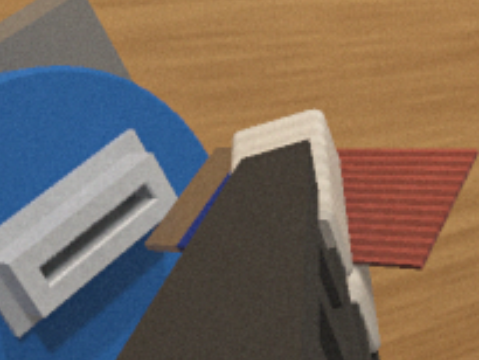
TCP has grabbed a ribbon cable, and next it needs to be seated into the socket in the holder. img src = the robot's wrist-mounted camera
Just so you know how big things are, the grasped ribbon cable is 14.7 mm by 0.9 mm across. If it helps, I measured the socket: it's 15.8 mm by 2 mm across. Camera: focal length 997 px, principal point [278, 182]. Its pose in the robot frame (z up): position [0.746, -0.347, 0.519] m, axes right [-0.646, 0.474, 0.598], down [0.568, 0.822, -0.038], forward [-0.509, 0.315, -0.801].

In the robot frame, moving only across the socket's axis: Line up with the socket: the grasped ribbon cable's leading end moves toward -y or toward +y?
+y

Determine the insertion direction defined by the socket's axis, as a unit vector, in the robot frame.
[0.00, -0.08, -1.00]

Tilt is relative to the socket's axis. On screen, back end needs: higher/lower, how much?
Lower, 2.0°

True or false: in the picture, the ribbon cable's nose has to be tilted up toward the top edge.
True

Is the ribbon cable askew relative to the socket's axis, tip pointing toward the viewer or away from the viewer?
toward

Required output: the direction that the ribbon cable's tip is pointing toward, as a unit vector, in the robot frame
[0.24, -0.23, -0.94]

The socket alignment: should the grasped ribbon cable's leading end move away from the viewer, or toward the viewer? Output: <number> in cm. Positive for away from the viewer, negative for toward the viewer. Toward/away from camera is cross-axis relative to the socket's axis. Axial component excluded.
-0.18

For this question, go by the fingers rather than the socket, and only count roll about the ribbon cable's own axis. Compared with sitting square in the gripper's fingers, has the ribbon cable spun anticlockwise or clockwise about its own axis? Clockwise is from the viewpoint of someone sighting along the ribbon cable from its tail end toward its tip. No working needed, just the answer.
anticlockwise

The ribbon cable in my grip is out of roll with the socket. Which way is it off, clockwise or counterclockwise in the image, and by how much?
Counterclockwise, by 6.2°.

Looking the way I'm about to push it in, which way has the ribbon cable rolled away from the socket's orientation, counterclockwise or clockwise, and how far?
Counterclockwise, 6.2°.
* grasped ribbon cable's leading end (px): [183, 196]
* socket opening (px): [99, 232]
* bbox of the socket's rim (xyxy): [40, 183, 155, 283]
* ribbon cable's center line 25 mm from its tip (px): [403, 204]
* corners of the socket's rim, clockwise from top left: [40, 268], [146, 183], [155, 198], [50, 283]
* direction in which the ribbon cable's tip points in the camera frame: [-0.83, -0.02, 0.56]

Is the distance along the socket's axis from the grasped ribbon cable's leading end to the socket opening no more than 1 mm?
no
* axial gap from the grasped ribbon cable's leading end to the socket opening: 1.31 cm
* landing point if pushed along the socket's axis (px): [118, 192]
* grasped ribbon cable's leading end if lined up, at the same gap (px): [164, 240]
